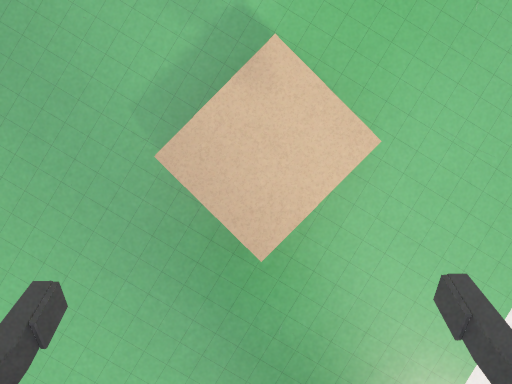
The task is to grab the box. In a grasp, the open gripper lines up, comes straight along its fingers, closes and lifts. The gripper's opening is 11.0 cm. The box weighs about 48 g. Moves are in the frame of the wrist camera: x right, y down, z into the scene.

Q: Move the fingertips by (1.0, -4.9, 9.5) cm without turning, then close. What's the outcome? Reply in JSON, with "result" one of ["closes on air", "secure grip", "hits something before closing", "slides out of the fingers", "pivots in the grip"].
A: {"result": "hits something before closing"}

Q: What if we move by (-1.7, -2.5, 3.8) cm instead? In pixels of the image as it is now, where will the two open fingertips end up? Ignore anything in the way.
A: (67, 203) and (349, 199)

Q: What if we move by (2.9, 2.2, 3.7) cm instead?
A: (185, 325) and (466, 319)

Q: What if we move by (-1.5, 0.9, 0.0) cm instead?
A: (13, 323) and (386, 316)

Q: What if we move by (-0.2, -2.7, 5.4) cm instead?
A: (120, 197) and (373, 193)

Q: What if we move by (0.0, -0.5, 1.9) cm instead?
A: (92, 265) and (410, 259)
